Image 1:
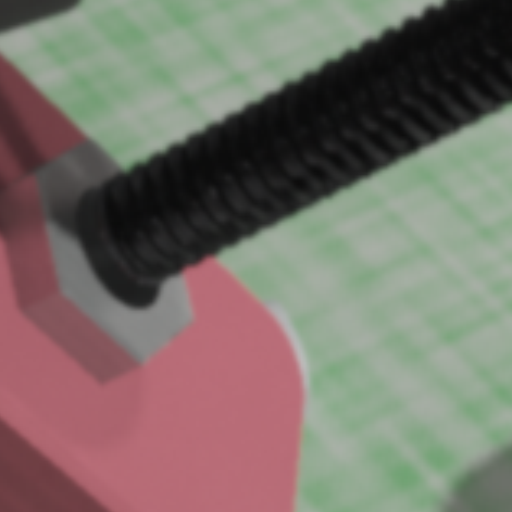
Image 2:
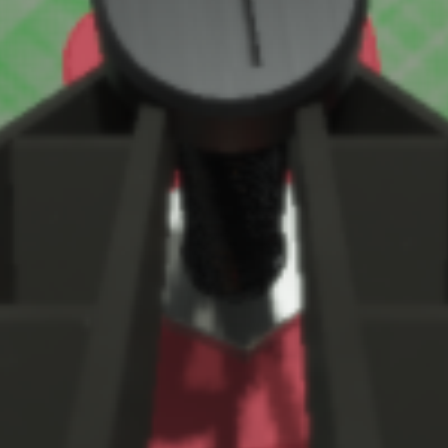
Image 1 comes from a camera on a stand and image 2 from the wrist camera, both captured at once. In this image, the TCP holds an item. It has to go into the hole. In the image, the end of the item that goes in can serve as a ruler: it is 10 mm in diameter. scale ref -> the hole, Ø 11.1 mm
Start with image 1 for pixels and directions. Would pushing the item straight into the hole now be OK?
Not yet. Move the item 0.7 mm toward the bottom of the picture. Then slide it straight in.
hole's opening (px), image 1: (119, 247)
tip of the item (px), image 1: (130, 233)
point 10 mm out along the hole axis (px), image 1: (215, 199)
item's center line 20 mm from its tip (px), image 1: (326, 130)
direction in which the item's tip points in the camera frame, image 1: [-0.78, 0.42, 0.47]
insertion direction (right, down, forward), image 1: [-0.78, 0.40, 0.48]
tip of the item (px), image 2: (233, 251)
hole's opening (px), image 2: (234, 249)
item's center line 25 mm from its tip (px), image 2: (232, 171)
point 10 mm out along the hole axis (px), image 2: (235, 219)
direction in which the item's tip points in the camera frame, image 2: [0.00, 0.45, 0.89]
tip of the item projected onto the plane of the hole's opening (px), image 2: (233, 256)
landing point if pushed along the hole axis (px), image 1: (114, 241)
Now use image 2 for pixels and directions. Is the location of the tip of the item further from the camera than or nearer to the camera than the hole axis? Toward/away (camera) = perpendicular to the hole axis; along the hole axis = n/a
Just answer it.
nearer
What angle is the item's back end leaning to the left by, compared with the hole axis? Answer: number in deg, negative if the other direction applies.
1
